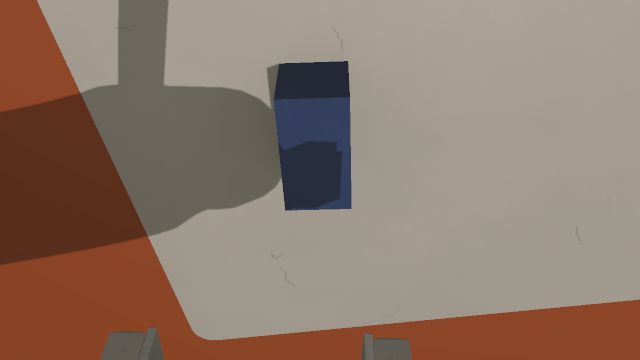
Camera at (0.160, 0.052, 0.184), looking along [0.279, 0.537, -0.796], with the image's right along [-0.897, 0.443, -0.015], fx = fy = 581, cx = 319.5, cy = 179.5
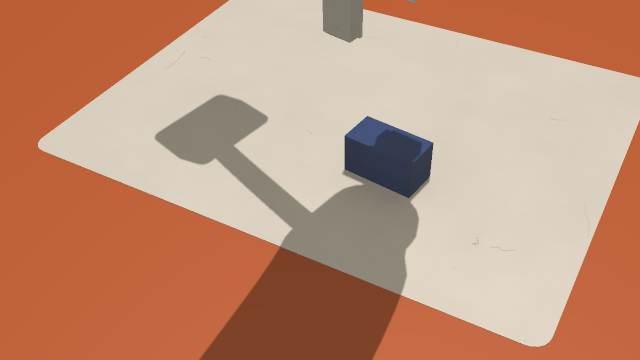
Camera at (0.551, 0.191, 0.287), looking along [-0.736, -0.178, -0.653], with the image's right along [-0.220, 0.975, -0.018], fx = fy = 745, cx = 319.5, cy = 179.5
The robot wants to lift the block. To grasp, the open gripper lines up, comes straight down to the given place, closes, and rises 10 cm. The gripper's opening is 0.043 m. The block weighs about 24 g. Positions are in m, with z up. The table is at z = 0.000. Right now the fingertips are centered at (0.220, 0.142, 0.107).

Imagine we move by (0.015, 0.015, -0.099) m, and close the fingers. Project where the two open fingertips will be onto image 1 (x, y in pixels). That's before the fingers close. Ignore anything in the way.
(214, 161) and (328, 164)

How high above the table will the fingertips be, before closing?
0.007 m

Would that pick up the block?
No
